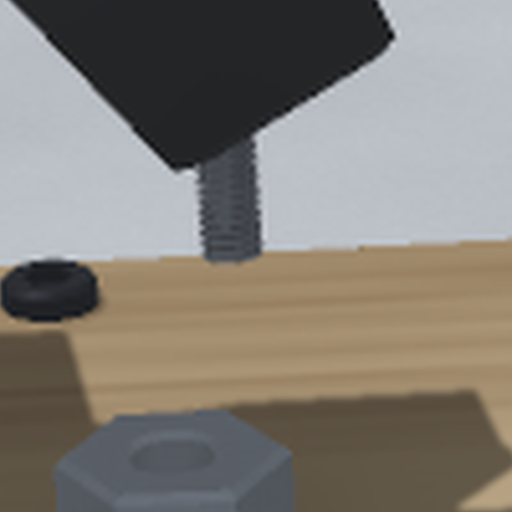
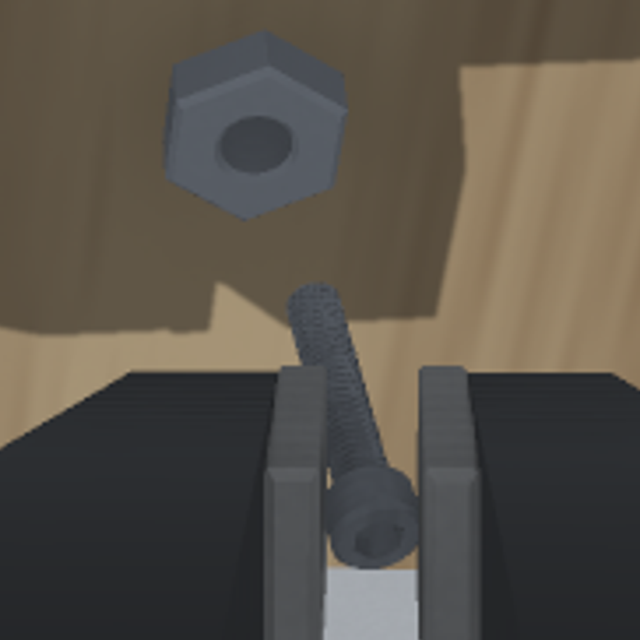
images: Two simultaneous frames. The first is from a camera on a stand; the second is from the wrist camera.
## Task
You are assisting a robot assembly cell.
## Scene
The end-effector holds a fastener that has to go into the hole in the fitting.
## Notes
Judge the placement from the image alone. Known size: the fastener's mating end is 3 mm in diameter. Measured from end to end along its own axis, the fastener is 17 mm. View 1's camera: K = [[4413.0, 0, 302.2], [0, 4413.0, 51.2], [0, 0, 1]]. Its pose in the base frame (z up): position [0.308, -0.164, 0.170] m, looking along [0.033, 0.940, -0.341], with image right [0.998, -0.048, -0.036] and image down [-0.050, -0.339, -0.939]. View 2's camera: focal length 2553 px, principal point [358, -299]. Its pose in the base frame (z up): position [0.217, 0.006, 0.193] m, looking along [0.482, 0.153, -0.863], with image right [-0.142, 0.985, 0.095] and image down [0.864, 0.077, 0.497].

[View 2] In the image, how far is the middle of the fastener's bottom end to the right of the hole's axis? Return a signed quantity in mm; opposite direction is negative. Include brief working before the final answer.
Leading end at [312, 302], hole at [256, 149]
Gap along the axis ≈ 8.5 mm
Pushed straight in, it lands at [300, 196]
Its miss has a component of 38.7 px to the right
Scale that way ≈ 17.77 px/mm
Offset = 38.7 / 17.77 = 2.2 mm
So: +2.2
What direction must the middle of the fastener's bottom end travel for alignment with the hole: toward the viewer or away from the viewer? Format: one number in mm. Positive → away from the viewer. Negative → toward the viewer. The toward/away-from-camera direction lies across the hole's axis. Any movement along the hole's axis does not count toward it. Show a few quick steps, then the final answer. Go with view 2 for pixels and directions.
View 2: leading end at [312, 302], hole at [256, 149]
View 1: leading end at [232, 255], hole at [172, 451]
Let g be the gap along the axis, d the offset away from view 2's camera, and s the offset to the right in view 2
s ≈ 2.2 mm
In view 2 it looks 8.4 mm out along the axis: 0.64 g + 0.77 d - 0.01 s = 8.4
In view 1 it looks 9.0 mm out along the axis: 0.91 g + 0.09 d + 0.41 s = 9.0
Solving: g = 8.5 mm, d = 3.9 mm
So: -3.9
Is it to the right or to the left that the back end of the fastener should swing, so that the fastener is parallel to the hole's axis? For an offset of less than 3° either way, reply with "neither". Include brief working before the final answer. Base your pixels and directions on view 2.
Leading end at [312, 302]
10 mm back along its center line: [350, 437]
If it were straight, that would be at [328, 440]
The difference has a component of 22.1 px to the right
At about 19.81 px/mm, that's 22.1 / 19.81 = 1.1 mm
Its back end leans asin(1.1 / 10) = 6° that way, so its leading end points to the left
So: Left
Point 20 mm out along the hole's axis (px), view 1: [152, 50]
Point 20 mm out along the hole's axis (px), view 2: [281, 412]
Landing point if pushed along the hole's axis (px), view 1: [240, 421]
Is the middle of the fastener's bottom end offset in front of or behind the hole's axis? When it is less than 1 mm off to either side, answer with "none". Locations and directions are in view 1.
Behind
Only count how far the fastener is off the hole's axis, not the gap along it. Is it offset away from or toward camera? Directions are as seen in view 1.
Away
